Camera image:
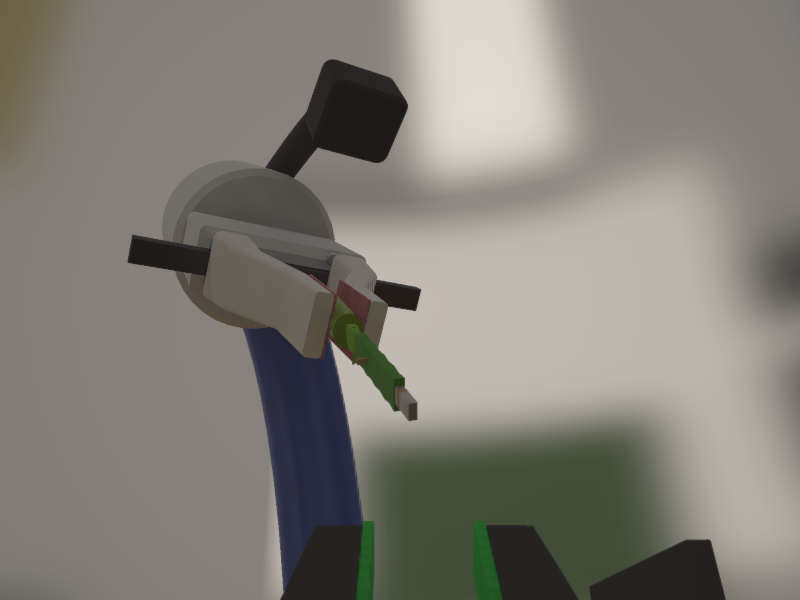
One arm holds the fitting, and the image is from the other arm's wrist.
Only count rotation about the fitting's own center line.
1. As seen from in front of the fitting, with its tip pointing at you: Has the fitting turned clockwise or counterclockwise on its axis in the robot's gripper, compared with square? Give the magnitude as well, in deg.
counterclockwise, 15.7 degrees
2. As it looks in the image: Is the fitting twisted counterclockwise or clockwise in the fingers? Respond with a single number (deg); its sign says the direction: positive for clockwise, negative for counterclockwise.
-15.7
